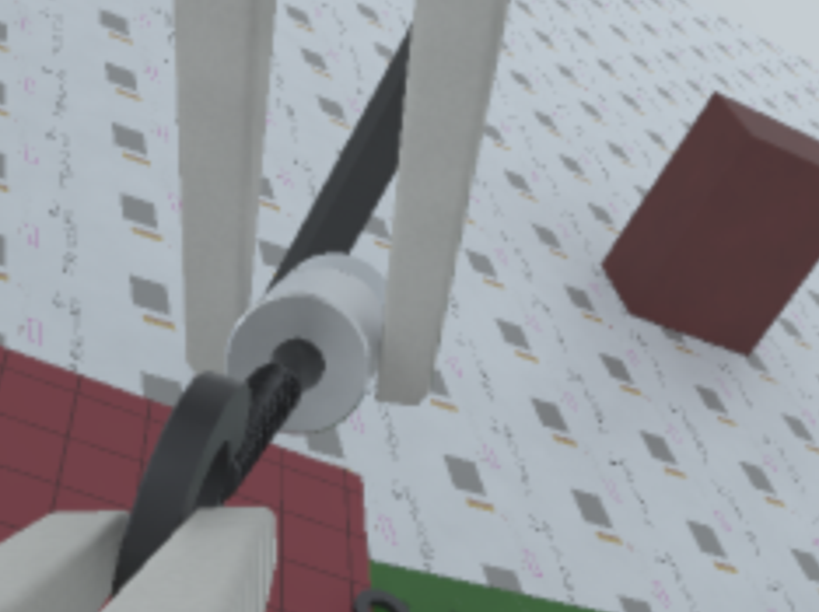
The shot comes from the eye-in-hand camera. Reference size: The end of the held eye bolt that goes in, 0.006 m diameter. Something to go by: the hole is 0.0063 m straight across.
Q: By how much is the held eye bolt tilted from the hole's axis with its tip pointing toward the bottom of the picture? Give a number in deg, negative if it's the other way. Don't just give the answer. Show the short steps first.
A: Tip at [274, 389]
30 mm back along its center line: [200, 482]
If it were straight, that would be at [215, 466]
The difference has a component of 16.2 px toward the bottom of the picture
At about 11.3 px/mm, that's 16.2 / 11.3 = 1.4 mm
Its rear end leans asin(1.4 / 30) = 3° that way, so its tip points toward the top of the picture
Final answer: -3

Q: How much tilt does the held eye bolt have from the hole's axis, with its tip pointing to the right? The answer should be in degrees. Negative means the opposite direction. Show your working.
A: Tip at [274, 389]
30 mm back along its center line: [200, 482]
If it were straight, that would be at [215, 466]
The difference has a component of 15.9 px to the left
At about 11.73 px/mm, that's 15.9 / 11.73 = 1.4 mm
Its rear end leans asin(1.4 / 30) = 3° that way, so its tip points to the right
Final answer: 3

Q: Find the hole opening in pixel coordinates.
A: [297, 365]

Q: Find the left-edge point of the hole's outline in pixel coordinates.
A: [269, 365]

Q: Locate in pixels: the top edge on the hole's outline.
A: [296, 338]

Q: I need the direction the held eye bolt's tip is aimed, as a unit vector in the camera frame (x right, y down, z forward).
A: [0.04, -0.24, 0.97]

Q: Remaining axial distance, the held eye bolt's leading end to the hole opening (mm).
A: Can't tell exactly when looking along the axis: probably 0 to 15 mm. A side view would settle it.

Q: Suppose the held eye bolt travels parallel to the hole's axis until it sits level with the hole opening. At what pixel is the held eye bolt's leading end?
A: [292, 366]
